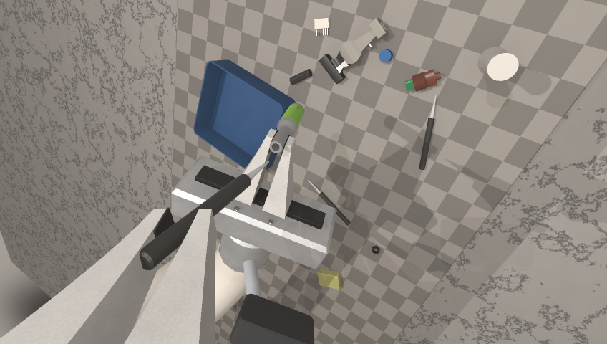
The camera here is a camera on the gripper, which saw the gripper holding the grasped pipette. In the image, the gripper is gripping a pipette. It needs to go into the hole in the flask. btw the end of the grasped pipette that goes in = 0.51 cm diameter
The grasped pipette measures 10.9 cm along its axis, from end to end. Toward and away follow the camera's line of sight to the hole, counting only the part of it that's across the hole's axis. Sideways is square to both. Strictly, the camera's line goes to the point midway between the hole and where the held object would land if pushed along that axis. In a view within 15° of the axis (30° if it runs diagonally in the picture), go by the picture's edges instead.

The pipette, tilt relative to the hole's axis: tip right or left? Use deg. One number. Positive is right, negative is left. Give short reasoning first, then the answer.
Tip at (268, 161)
50 mm back along its center line: (229, 192)
If it were straight, that would be at (245, 202)
The difference has a component of 18.7 px left
At about 1.88 px/mm, that's 18.7 / 1.88 = 9.9 mm
Its rear end leans asin(9.9 / 50) = 11° that way, so its tip points right
=> 11
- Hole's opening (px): (275, 147)
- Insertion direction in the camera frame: [0.15, -0.48, 0.87]
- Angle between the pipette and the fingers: 21°
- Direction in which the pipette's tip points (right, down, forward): [0.32, -0.37, 0.88]
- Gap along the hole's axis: 21.8 mm
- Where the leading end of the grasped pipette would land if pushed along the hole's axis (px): (275, 148)
